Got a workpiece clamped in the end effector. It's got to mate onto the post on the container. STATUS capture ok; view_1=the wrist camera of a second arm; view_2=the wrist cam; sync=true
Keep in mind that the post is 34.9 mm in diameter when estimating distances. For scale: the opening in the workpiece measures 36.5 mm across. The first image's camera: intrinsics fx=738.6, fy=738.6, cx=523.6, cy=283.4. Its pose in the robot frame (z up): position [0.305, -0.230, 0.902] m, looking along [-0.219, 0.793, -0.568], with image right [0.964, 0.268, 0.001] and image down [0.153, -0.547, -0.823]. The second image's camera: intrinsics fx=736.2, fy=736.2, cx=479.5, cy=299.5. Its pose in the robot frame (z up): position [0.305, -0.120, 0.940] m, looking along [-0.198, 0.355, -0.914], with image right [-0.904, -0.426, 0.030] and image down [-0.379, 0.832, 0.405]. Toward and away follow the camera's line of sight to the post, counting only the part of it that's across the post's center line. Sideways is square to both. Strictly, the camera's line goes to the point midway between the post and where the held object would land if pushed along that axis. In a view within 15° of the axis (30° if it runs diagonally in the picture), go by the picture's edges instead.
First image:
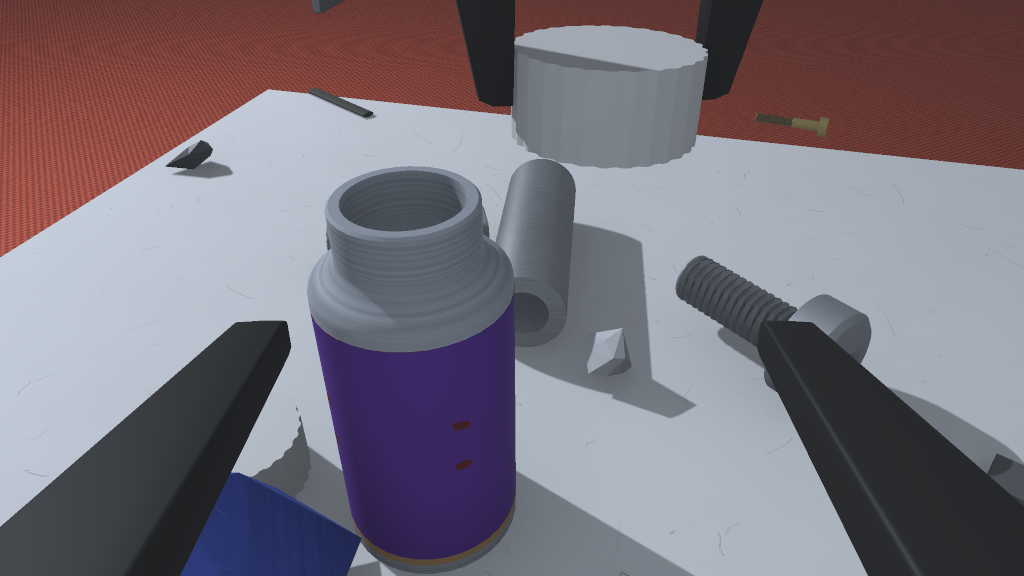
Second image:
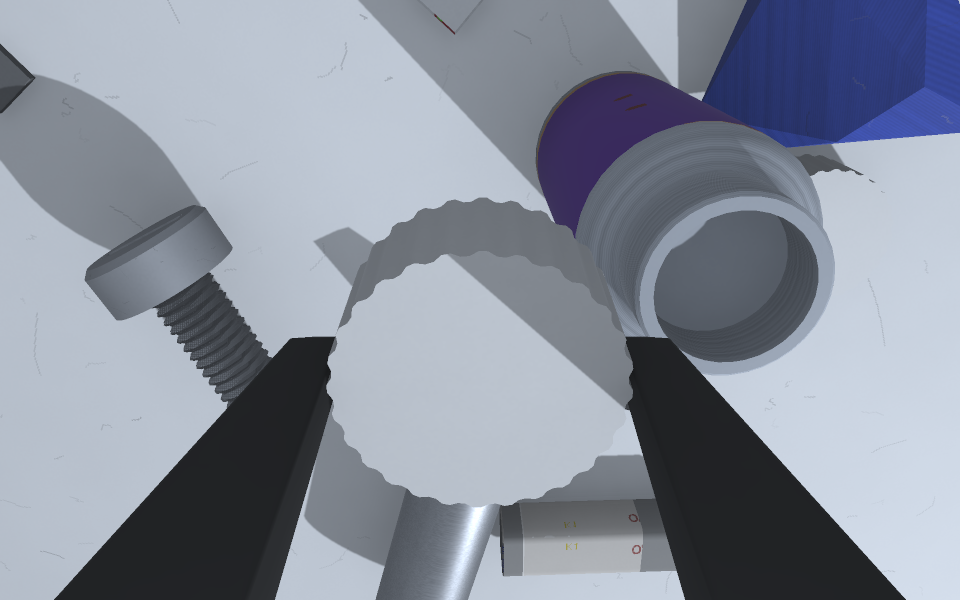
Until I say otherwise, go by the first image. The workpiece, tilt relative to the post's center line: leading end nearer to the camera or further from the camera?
nearer
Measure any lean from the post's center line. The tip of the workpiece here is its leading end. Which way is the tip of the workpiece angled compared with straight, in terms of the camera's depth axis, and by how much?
Toward the camera, 4°
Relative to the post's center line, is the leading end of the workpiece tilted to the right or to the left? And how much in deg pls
left, 1°
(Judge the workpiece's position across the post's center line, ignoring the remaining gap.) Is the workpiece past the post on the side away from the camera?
Yes
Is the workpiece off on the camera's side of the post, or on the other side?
the other side
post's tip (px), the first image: (403, 198)
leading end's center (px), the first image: (602, 134)
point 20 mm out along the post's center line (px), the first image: (395, 113)
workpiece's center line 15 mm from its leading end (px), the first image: (607, 65)
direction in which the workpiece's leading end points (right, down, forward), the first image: [-0.02, 0.86, 0.51]
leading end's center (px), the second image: (479, 321)
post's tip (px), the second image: (735, 289)
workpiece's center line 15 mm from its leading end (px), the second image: (479, 374)
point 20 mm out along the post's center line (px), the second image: (782, 342)
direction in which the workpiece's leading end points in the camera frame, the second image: [0.00, -0.46, 0.89]
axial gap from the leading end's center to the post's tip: 12.5 mm
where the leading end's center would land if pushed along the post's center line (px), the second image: (477, 290)
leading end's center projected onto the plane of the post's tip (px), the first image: (598, 184)
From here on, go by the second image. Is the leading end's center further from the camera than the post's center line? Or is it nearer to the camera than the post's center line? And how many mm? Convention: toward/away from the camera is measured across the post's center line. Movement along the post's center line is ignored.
nearer, 20.9 mm
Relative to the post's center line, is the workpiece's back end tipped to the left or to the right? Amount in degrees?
left, 3°
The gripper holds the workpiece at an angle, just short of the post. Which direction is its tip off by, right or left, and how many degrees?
Right, 3 degrees
